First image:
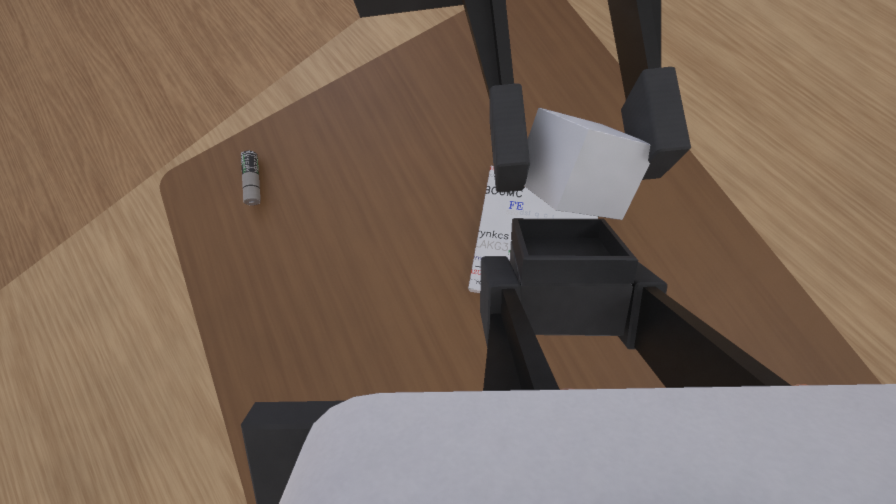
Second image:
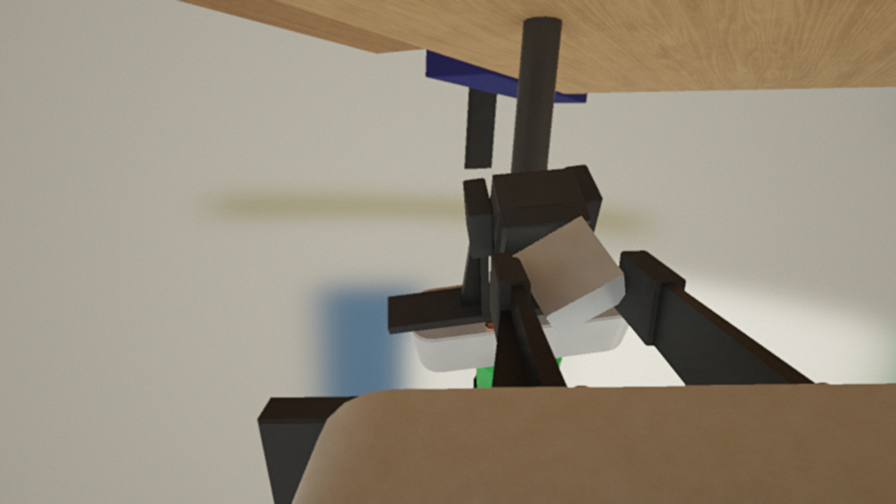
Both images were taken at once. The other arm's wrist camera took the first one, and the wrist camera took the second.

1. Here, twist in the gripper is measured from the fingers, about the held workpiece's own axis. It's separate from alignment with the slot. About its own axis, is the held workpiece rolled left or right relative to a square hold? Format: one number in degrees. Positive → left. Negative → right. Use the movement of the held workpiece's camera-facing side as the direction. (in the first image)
-22.8
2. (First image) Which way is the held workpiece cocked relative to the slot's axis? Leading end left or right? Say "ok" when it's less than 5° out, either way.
Left
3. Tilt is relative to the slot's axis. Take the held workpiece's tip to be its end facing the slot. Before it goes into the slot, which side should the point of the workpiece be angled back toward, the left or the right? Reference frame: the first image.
It should be angled back toward the right.
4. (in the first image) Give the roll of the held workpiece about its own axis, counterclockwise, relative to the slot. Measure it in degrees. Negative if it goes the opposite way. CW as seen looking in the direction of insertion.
+22.7
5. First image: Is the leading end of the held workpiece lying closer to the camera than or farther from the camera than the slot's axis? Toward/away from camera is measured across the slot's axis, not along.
Farther
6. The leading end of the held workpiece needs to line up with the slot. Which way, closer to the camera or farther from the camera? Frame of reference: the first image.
Closer
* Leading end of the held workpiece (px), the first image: (566, 198)
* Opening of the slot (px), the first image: (568, 235)
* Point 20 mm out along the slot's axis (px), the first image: (576, 164)
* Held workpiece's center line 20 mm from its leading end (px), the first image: (594, 130)
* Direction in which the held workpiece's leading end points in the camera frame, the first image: [-0.27, 0.87, 0.42]
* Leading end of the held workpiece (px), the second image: (552, 251)
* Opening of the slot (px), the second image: (540, 248)
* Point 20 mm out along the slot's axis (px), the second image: (553, 300)
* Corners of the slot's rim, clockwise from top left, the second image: (507, 230), (585, 223), (568, 264), (501, 270)
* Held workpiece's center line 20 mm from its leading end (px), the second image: (586, 304)
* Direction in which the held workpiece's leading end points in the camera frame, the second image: [-0.37, -0.77, 0.52]
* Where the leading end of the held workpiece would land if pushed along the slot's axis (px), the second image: (546, 232)
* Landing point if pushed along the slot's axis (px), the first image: (563, 223)
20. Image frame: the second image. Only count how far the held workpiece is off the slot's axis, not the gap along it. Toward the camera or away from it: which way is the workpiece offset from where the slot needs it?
Toward
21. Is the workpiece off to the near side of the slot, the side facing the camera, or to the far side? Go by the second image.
near
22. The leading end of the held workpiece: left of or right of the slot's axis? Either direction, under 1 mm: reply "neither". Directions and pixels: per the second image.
Right
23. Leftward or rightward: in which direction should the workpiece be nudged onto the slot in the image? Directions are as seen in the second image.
Leftward
